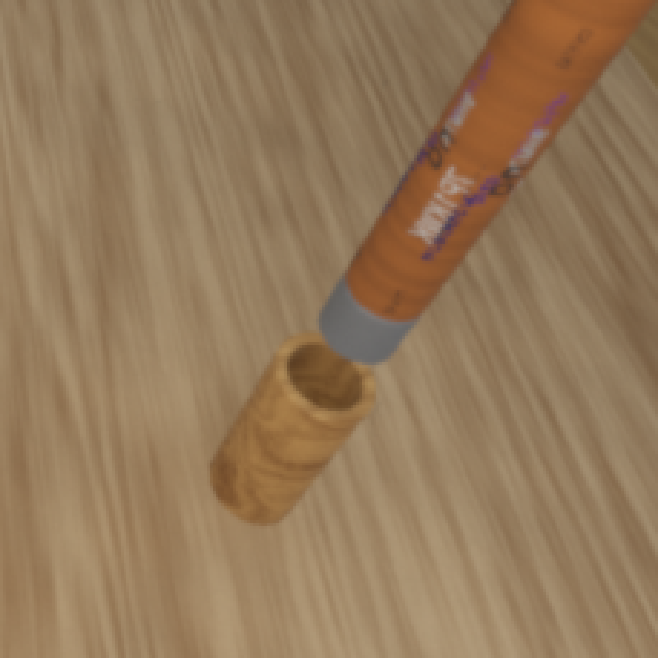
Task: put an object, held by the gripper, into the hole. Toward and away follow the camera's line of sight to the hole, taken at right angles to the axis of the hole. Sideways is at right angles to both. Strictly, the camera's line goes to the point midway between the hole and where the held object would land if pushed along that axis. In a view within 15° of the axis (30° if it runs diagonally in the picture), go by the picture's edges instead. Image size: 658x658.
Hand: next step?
It's lined up and straight, so push it straight in.
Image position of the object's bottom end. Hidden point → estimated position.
(354, 334)
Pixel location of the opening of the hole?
(325, 374)
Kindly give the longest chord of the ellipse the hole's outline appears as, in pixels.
82 px
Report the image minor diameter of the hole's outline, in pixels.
58 px
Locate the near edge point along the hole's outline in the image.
(309, 398)
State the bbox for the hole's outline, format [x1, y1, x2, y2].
[288, 342, 363, 408]
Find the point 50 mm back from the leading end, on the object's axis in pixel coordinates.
(491, 133)
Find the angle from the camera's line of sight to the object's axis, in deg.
38.4 deg
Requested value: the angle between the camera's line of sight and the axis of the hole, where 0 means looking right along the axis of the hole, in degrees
35.9 deg
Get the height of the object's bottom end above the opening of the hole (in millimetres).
13.7 mm
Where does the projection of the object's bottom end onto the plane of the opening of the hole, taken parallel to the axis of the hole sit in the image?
(326, 375)
